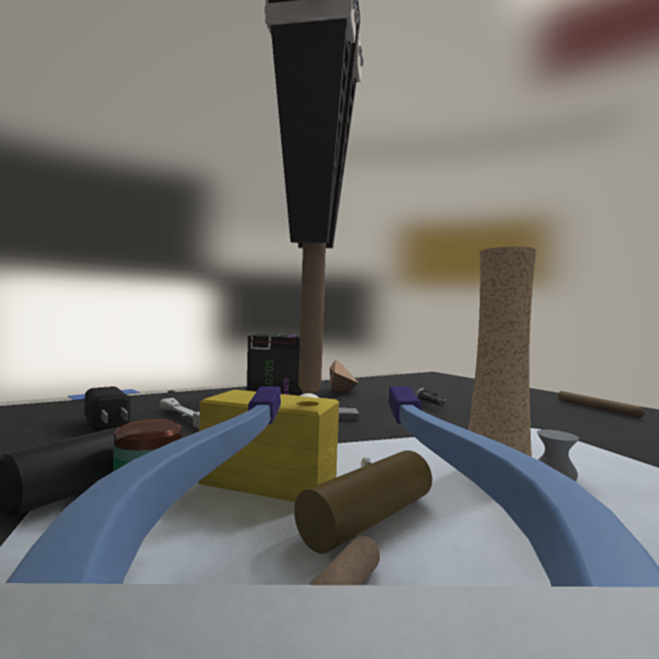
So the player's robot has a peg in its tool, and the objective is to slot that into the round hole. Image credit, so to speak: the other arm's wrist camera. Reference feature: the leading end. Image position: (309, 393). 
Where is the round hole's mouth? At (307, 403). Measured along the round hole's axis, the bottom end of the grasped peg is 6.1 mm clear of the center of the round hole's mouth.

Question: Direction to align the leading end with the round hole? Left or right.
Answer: Left
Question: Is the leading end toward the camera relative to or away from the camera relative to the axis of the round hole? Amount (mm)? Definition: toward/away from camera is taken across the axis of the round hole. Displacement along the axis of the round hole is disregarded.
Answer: Hard to tell from this view: probably between 7 mm toward and 3 mm away. I'd look again from closer, or from another side.
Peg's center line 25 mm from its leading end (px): (311, 343)
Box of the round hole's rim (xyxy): [296, 400, 318, 406]
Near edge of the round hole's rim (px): (307, 406)
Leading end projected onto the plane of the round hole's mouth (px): (309, 405)
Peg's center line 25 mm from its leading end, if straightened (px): (311, 343)
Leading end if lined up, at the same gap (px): (307, 391)
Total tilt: 0°
